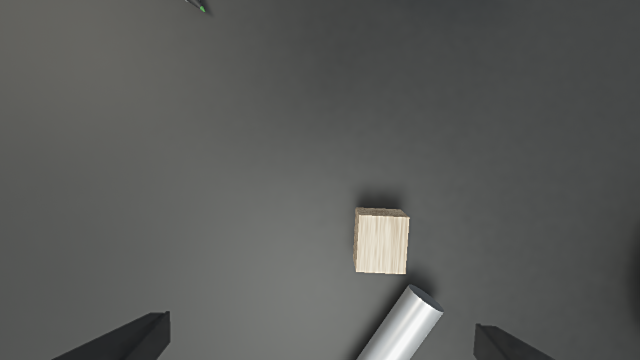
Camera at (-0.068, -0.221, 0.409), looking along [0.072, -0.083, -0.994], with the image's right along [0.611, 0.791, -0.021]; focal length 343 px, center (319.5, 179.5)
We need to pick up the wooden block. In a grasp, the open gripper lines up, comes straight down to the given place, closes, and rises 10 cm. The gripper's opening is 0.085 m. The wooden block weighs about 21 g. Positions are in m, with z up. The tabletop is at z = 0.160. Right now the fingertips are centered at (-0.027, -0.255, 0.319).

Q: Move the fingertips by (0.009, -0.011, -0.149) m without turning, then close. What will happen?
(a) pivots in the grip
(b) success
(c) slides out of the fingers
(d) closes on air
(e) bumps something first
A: e

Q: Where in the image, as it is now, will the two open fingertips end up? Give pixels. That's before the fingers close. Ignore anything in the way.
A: (261, 234) and (379, 238)

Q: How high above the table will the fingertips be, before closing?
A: 0.009 m
